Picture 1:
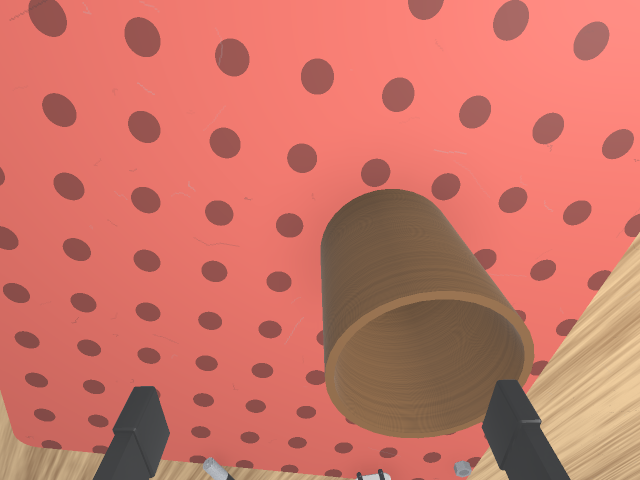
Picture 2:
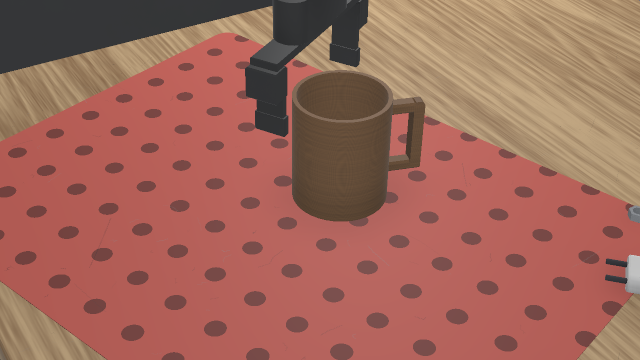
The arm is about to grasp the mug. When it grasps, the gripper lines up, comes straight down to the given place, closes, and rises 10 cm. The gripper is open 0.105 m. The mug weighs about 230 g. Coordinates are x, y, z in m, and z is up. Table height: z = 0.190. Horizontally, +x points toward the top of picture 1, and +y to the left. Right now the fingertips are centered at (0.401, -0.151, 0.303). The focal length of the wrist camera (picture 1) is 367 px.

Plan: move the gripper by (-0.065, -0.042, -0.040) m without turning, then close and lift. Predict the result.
It slips out as the fingers close.

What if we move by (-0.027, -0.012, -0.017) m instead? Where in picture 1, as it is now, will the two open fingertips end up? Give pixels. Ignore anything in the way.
(222, 416) and (484, 411)

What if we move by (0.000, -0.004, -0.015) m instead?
(188, 374) and (481, 368)

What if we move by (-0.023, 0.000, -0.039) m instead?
(205, 366) and (440, 362)
